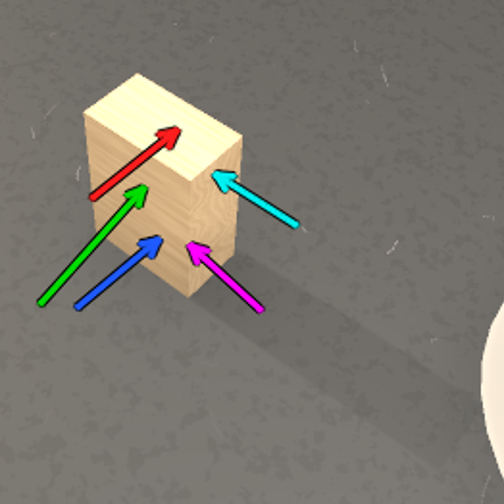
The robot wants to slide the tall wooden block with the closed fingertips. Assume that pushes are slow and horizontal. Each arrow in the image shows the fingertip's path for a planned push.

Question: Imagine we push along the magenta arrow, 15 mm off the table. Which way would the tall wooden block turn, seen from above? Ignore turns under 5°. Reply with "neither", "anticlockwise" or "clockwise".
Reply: neither
